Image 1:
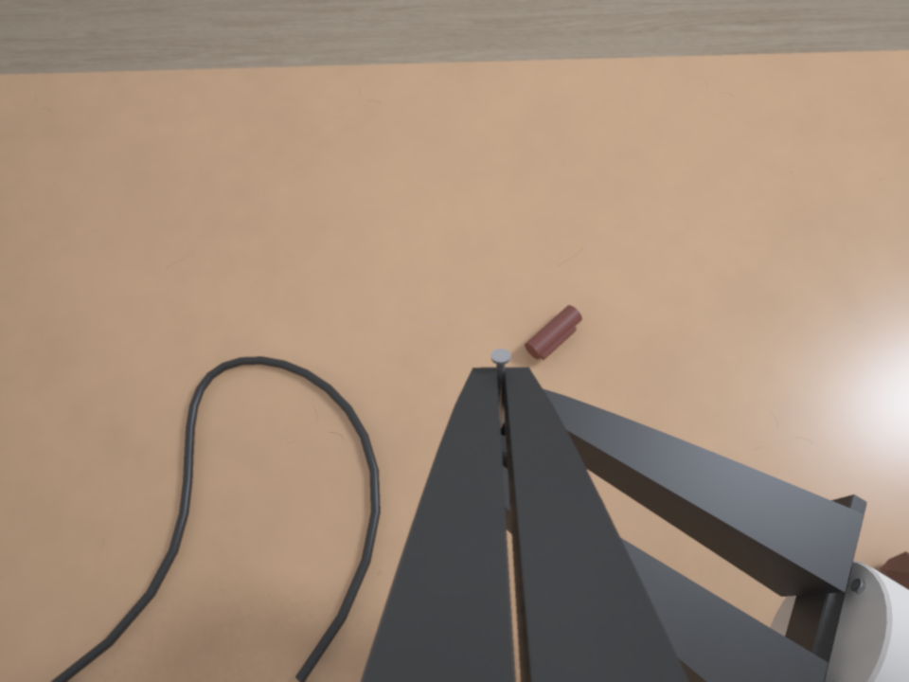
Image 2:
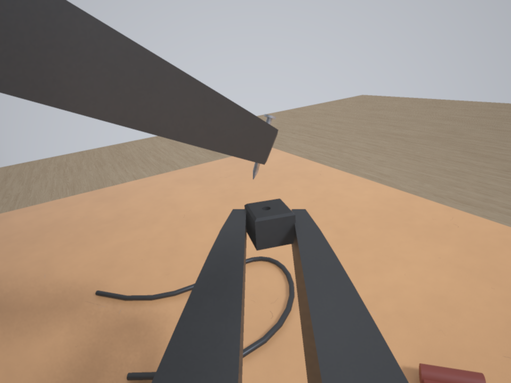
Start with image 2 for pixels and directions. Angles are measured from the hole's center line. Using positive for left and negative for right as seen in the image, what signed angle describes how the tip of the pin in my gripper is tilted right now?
18°
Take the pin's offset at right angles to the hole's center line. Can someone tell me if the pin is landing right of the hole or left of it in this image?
It's landing left of it.
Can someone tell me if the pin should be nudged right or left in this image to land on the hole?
It should be nudged right.
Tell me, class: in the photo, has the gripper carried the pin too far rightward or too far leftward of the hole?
It has carried it too far leftward.
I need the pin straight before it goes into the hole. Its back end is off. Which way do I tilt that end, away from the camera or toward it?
Toward the camera.
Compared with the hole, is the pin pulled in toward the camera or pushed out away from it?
Pulled in
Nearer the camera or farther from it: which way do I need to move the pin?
Farther from it.
